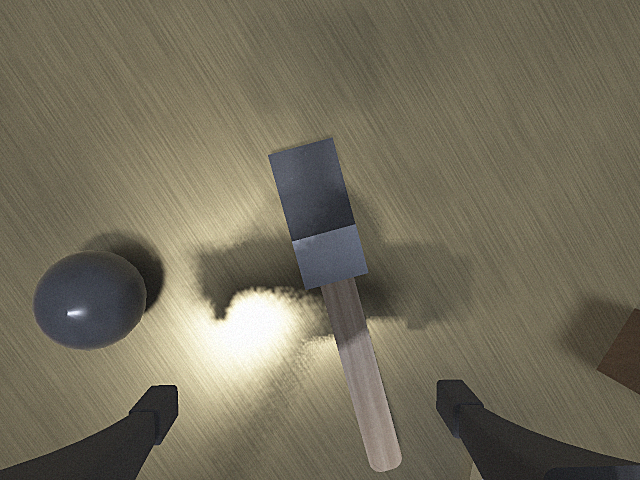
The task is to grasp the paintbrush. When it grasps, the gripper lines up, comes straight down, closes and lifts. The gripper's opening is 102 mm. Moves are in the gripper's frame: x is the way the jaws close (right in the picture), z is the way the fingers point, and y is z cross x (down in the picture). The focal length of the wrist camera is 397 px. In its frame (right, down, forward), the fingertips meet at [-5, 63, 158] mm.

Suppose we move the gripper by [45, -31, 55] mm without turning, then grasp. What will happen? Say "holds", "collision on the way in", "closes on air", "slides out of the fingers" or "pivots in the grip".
holds

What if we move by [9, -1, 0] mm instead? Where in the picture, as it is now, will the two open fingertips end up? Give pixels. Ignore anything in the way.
[202, 396] and [459, 391]

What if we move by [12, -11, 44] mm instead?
[229, 335] and [431, 332]

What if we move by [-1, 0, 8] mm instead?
[182, 391] and [427, 386]

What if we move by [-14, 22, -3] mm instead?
[142, 459] and [402, 453]
